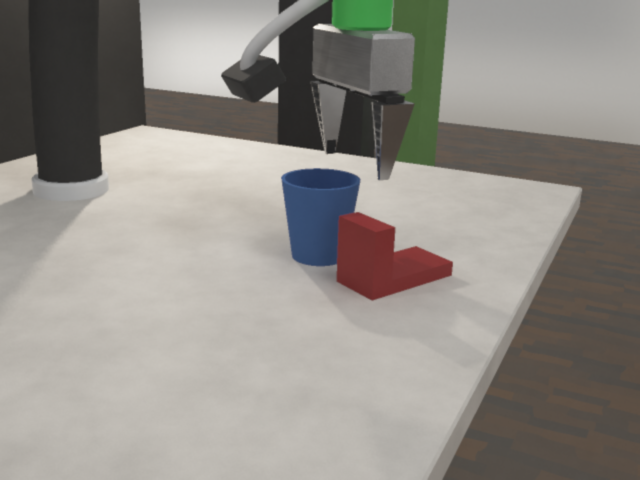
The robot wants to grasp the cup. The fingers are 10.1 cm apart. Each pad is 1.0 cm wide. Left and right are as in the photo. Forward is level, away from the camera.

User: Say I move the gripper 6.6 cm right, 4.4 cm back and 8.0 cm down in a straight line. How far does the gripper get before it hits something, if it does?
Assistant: About 10.3 cm
